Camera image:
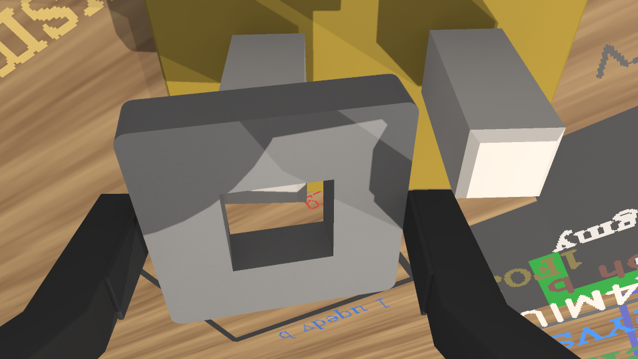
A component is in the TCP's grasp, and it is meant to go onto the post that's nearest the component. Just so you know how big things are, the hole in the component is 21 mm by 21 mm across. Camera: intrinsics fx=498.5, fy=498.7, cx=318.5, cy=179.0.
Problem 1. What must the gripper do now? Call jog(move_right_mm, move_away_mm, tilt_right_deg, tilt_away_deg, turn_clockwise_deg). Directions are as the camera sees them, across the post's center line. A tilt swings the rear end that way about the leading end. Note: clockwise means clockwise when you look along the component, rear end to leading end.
jog(-3.4, 1.0, -9, 4, -1)

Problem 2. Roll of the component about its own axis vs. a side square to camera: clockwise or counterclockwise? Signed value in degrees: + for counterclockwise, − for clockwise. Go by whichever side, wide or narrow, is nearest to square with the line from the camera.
-4

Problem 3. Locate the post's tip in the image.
(259, 177)

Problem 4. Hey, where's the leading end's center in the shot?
(274, 192)

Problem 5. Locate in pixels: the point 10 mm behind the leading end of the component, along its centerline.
(280, 225)

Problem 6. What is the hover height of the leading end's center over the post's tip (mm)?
5.4 mm

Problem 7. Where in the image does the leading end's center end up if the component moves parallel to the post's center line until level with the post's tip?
(275, 175)

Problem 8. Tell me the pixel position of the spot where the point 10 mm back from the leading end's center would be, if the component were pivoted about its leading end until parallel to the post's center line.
(271, 227)
